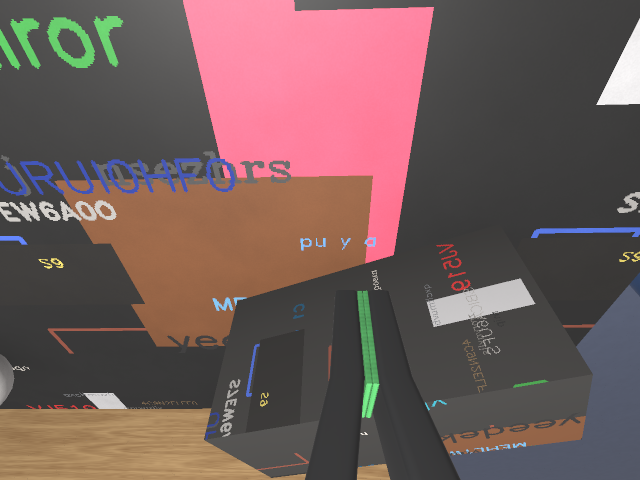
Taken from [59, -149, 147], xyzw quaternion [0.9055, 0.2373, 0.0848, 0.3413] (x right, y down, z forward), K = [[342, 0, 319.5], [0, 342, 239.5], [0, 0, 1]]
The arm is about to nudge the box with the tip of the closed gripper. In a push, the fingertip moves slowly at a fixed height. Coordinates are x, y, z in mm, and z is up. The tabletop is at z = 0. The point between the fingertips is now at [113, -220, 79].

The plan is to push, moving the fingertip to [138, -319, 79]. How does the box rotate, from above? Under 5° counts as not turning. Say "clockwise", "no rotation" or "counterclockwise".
counterclockwise
